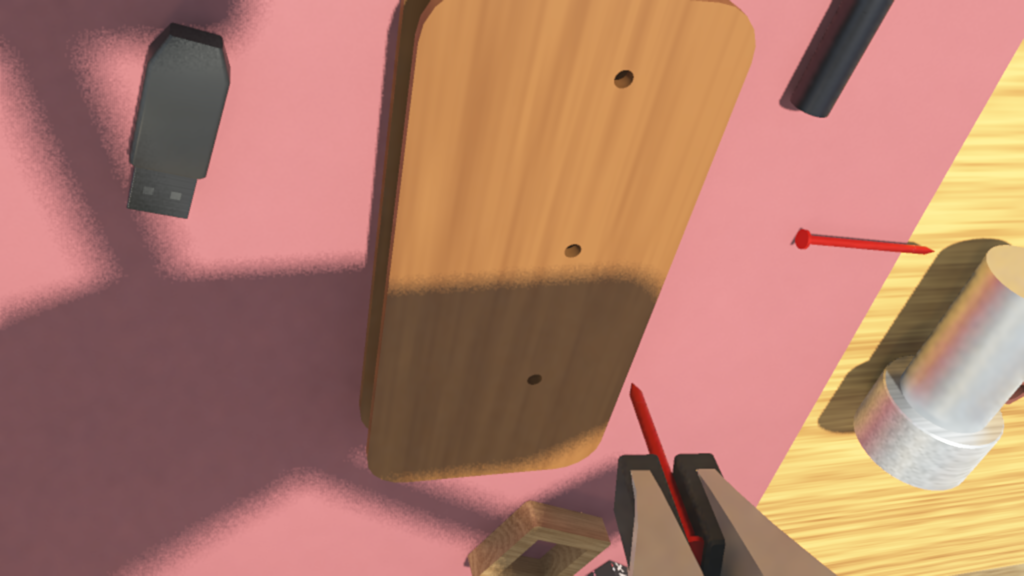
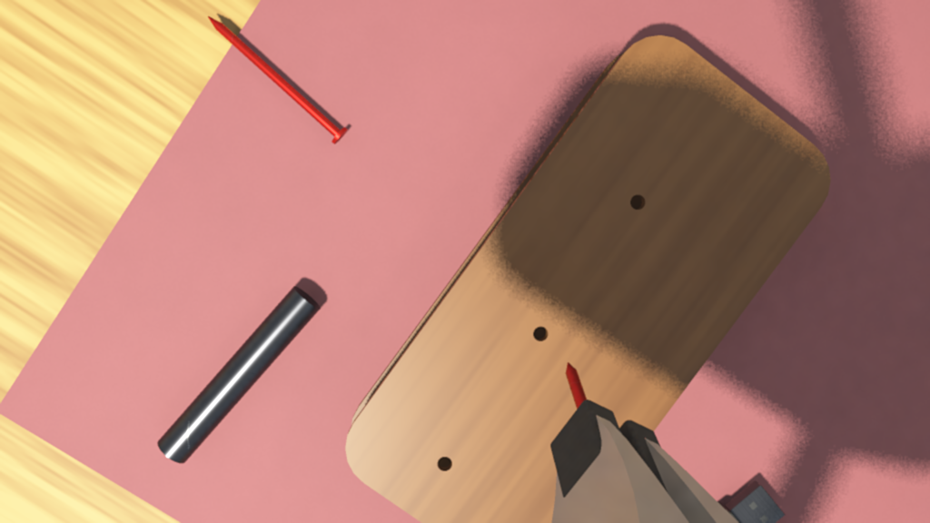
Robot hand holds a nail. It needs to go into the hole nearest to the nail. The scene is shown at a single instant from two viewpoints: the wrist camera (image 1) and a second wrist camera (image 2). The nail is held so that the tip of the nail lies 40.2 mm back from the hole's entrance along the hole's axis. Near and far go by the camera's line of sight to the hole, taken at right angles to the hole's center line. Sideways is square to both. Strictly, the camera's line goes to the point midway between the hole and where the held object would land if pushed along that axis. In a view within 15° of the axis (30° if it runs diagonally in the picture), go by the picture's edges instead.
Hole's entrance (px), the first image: [572, 250]
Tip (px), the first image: [632, 383]
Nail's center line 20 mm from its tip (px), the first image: [653, 443]
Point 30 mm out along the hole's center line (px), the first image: [614, 345]
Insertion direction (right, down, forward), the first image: [-0.23, -0.68, 0.70]
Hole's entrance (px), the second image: [540, 333]
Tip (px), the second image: [568, 363]
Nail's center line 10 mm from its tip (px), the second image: [576, 389]
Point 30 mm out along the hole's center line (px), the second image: [560, 354]
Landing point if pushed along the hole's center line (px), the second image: [540, 333]
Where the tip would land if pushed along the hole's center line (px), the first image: [573, 251]

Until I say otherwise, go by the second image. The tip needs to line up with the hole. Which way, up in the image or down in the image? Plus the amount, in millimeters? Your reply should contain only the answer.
0.1 mm down

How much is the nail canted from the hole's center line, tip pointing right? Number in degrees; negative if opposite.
-0.5

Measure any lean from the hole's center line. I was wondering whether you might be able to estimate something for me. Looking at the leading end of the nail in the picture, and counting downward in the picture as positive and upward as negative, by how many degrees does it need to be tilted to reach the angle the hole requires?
+21.0°

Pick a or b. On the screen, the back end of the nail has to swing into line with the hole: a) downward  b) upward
b

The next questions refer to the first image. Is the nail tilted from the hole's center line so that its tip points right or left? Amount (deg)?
2.3° right

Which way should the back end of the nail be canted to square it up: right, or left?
It should be canted right.
